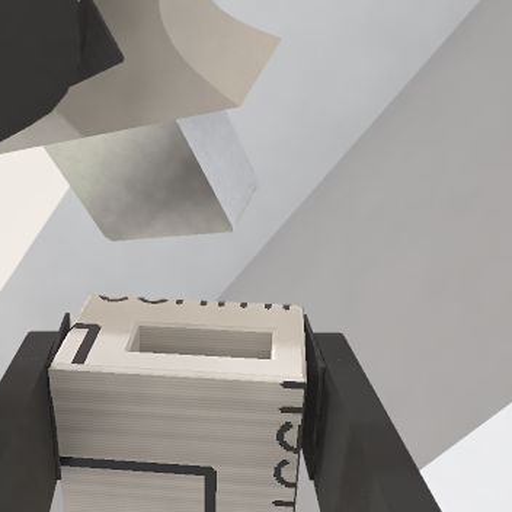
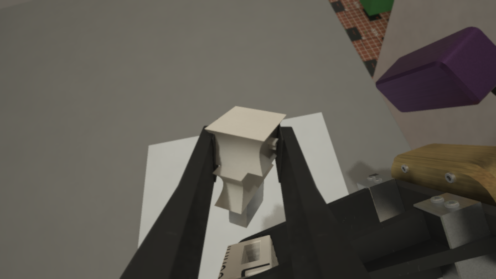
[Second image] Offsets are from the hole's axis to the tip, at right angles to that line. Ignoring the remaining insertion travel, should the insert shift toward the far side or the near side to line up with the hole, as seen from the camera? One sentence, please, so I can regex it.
It should shift toward the far side.

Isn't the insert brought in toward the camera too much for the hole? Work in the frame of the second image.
Yes

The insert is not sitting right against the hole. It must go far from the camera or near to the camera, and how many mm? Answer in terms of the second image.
Far from the camera, by 3.2 mm.

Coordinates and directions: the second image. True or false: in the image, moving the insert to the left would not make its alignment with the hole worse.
True

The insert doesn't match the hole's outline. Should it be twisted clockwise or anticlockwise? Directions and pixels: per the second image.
anticlockwise

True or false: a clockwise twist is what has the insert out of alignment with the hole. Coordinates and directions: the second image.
True

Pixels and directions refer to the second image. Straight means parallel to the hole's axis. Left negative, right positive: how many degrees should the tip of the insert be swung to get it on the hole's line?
13°

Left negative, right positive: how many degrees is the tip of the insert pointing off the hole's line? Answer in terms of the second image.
-13°

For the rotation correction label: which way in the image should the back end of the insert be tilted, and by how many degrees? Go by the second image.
Left, 13°

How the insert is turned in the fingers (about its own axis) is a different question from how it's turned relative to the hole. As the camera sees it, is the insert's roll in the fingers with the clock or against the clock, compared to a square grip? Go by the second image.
with the clock

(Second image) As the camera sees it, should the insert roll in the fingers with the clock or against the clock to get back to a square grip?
against the clock

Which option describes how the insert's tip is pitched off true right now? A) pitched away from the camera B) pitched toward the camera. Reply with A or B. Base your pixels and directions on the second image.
A

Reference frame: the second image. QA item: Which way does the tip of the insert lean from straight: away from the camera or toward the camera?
The tip leans 28° away from the camera.

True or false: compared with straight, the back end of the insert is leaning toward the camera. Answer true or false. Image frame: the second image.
true
